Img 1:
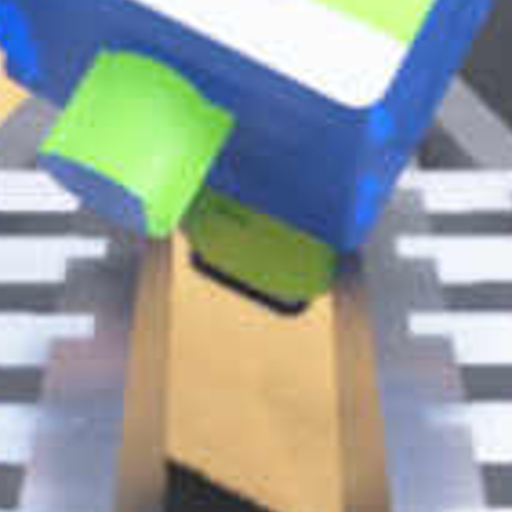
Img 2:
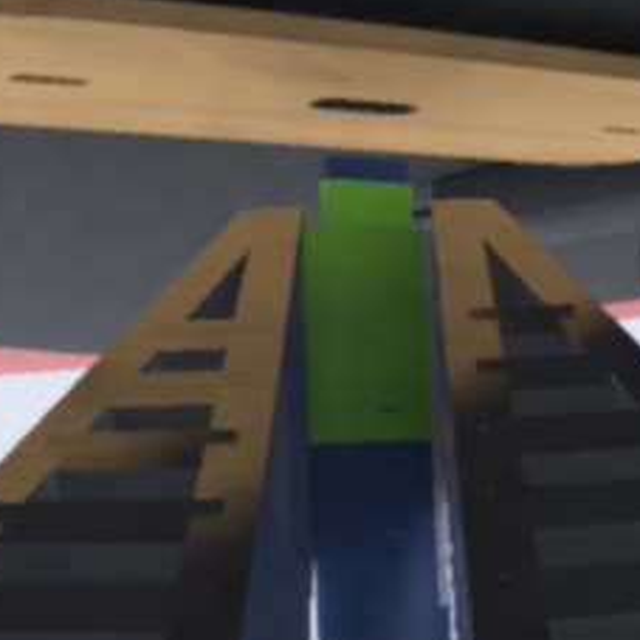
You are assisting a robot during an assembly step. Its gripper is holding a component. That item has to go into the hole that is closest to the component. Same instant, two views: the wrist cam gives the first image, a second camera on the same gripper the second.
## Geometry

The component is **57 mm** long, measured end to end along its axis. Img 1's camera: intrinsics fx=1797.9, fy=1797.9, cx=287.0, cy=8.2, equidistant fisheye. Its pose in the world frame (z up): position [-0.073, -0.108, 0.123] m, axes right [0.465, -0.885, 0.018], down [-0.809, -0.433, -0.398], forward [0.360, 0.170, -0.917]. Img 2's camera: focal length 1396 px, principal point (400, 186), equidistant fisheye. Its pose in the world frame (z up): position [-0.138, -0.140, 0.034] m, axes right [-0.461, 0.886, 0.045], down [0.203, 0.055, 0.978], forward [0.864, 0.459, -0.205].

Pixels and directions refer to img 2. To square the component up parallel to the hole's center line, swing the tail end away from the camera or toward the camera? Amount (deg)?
0°
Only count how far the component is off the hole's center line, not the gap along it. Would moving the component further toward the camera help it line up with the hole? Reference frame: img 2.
No
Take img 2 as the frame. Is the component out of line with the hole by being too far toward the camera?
Yes
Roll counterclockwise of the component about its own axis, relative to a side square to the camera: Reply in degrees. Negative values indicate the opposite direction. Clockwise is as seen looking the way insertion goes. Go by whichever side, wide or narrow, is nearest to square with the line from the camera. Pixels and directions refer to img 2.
-27
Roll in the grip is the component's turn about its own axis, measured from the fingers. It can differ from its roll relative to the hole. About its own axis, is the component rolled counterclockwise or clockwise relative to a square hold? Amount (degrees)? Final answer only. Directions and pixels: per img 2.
Clockwise, 28°
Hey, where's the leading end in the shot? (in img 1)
(251, 273)
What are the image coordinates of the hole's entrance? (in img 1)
(250, 274)
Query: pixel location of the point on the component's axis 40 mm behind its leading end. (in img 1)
(251, 37)
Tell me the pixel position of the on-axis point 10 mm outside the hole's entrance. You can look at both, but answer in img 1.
(250, 232)
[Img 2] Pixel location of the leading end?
(365, 159)
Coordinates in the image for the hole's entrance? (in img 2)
(364, 107)
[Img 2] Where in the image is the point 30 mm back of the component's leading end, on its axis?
(382, 559)
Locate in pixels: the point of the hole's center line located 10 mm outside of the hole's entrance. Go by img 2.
(369, 234)
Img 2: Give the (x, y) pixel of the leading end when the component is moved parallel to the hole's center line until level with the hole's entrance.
(362, 103)
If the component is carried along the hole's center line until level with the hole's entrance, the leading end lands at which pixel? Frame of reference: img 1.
(251, 290)
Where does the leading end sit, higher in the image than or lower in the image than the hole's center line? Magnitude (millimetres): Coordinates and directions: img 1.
Lower, 1.1 mm
